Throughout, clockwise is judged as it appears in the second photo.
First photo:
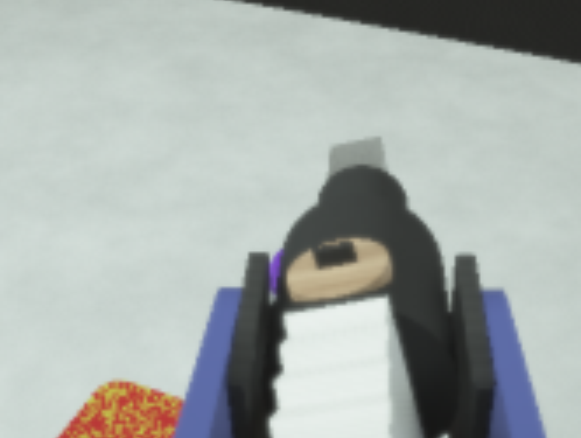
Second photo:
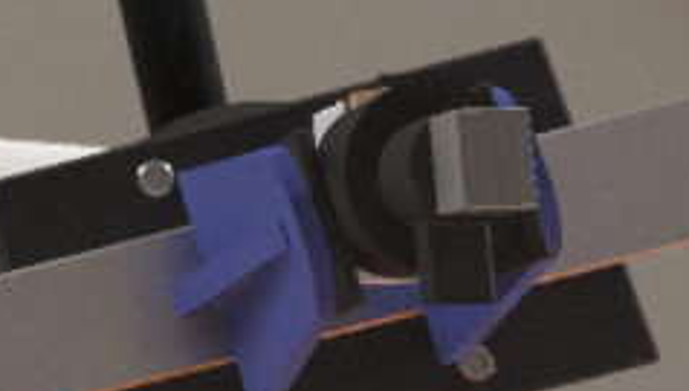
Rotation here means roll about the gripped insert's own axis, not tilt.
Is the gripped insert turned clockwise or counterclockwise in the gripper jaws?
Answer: Clockwise
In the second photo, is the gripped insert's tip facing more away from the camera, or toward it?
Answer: Toward
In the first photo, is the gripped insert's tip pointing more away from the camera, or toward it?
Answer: Away
